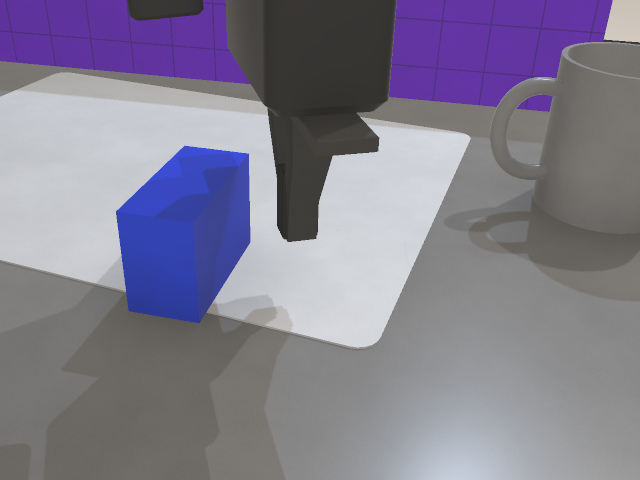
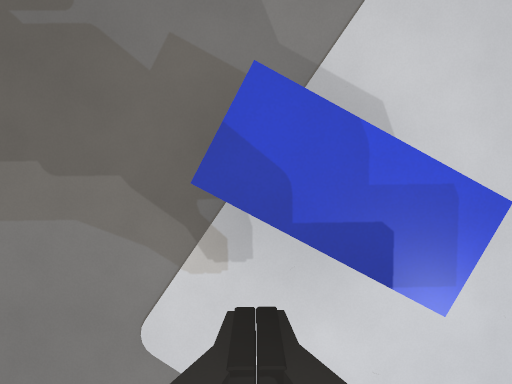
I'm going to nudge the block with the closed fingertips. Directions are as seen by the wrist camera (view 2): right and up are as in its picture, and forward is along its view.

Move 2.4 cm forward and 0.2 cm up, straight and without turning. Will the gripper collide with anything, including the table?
No.
